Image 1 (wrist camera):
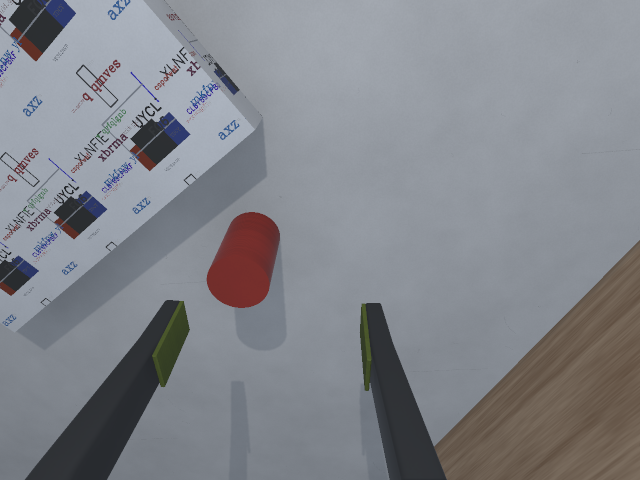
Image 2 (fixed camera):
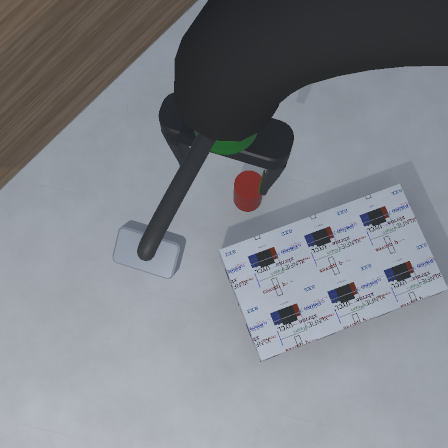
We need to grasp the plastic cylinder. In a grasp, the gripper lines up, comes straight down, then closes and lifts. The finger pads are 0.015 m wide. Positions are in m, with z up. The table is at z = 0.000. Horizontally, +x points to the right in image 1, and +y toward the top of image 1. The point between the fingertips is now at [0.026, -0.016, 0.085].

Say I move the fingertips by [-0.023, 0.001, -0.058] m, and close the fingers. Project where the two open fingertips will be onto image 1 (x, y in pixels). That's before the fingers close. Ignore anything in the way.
[177, 241] and [310, 242]

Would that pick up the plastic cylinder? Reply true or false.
true

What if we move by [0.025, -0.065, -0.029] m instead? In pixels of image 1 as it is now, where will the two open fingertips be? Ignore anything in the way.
[267, 371] and [397, 374]

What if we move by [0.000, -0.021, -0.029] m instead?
[211, 309] and [354, 311]

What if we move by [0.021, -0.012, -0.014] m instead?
[246, 317] and [403, 319]

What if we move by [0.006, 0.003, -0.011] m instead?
[207, 292] and [373, 294]
